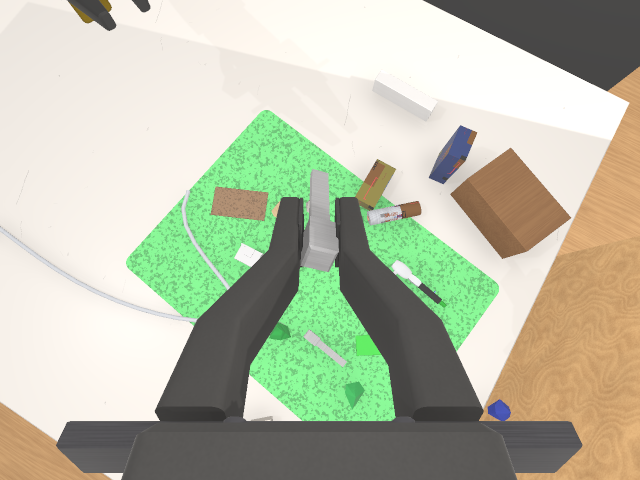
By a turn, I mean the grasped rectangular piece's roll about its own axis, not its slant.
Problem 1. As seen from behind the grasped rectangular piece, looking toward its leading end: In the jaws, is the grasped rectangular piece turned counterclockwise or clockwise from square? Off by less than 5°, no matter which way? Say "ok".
Clockwise
